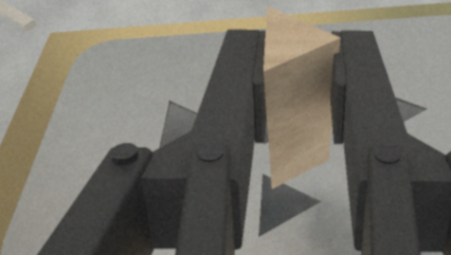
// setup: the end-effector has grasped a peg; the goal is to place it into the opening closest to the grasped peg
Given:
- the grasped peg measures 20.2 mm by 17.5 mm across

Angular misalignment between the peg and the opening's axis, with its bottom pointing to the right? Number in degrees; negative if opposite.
-5
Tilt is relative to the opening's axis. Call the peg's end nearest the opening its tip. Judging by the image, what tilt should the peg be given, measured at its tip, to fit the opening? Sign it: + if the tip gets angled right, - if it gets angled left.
5°
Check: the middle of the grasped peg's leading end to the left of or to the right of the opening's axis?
Right
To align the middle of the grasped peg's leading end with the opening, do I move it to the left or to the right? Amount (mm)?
6.9 mm left
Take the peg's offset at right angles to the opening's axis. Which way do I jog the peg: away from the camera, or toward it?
away
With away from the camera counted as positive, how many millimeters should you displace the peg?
1.9 mm
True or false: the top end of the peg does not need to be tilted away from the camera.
False
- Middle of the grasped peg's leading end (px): (291,159)
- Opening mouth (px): (280,203)
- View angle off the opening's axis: 30 deg
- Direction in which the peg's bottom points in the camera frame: [0.00, 0.62, 0.78]
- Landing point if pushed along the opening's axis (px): (301,202)
